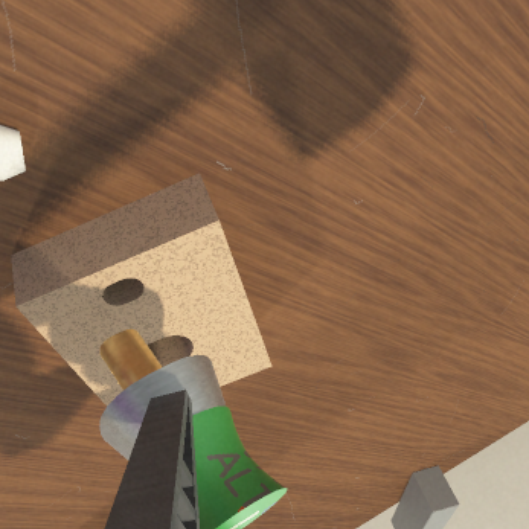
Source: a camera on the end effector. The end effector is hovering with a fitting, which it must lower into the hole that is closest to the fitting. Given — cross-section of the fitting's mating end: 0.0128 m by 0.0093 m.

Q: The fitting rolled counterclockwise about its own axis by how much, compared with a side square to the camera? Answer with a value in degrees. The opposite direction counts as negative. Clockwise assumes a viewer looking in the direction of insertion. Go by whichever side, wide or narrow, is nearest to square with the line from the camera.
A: -15

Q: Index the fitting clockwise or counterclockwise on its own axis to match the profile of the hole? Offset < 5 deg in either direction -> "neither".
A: Counterclockwise

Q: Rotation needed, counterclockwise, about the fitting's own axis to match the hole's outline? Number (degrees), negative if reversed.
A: 19

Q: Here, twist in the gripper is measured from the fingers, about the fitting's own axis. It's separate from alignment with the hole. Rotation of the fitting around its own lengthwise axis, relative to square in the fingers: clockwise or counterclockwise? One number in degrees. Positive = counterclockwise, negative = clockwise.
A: -11

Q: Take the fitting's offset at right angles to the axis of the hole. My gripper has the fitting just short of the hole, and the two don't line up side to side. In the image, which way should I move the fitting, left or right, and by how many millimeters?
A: Right, 4.8 mm

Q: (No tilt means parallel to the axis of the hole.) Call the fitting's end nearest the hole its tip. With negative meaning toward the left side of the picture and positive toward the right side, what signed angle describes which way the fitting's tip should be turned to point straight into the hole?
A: +18°

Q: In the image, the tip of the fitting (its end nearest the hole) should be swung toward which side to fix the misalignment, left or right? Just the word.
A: right

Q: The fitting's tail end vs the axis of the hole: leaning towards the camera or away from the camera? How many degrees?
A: Away, 10 deg

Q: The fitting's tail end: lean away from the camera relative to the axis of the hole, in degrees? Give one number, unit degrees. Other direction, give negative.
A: 10
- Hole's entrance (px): (123, 292)
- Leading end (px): (118, 341)
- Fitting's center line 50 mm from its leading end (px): (213, 484)
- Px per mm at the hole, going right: 3.3
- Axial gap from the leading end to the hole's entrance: 19.7 mm
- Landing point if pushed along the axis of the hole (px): (107, 294)
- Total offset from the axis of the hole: 4.9 mm
